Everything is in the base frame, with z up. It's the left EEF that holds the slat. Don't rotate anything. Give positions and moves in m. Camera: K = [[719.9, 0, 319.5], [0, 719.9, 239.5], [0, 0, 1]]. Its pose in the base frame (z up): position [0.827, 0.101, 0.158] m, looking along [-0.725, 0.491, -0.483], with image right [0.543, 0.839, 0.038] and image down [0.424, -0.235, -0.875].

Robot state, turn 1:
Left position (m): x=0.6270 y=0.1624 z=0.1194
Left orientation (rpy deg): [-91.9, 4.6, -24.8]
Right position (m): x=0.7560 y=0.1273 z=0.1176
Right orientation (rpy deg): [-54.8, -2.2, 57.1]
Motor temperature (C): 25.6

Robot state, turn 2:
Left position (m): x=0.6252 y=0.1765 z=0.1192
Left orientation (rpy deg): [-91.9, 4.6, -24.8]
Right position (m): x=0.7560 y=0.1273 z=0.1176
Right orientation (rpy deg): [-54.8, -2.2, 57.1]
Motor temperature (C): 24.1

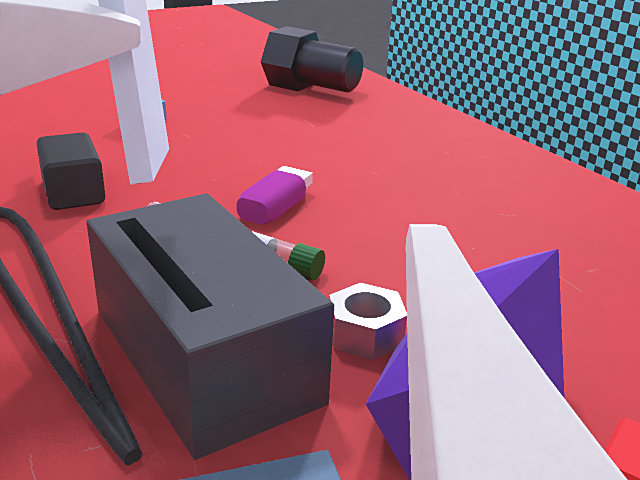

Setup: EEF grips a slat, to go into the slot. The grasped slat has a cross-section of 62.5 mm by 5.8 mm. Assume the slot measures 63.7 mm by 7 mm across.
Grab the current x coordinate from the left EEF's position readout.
0.6252

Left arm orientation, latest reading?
[-91.9, 4.6, -24.8]

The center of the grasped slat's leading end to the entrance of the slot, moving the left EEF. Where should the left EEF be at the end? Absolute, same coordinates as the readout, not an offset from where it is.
x=0.6252 y=0.1764 z=0.0864
